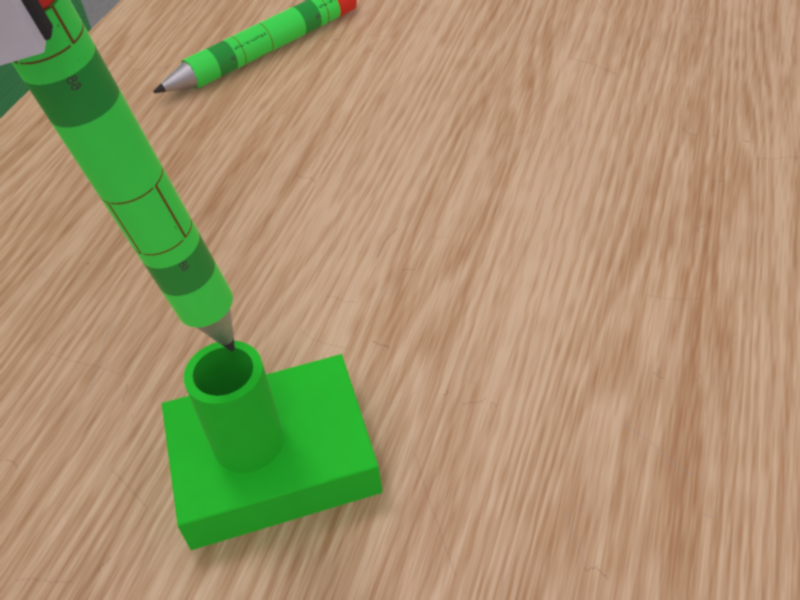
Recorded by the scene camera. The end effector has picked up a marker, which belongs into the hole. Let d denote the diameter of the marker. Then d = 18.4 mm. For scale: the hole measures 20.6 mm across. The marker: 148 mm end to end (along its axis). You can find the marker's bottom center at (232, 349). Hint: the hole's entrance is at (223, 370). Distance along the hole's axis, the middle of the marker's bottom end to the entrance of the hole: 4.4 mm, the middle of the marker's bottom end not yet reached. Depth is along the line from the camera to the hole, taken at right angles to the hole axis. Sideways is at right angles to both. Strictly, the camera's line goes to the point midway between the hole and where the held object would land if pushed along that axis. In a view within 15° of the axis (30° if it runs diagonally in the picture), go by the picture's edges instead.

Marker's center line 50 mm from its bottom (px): (173, 251)
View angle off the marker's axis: 42°
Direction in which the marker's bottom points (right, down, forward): [0.20, 0.62, 0.76]
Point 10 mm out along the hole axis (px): (216, 352)
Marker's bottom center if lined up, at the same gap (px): (220, 362)
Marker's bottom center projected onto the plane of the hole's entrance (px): (235, 357)
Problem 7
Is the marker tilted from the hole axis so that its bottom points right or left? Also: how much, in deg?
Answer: Right, 8°
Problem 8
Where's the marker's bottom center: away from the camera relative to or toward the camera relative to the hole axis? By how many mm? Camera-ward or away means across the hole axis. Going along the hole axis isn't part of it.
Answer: Away, 4 mm
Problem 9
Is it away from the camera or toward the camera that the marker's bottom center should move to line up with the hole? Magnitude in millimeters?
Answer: Toward, 4 mm
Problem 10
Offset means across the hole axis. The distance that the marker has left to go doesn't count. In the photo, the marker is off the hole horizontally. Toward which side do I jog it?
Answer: The left side
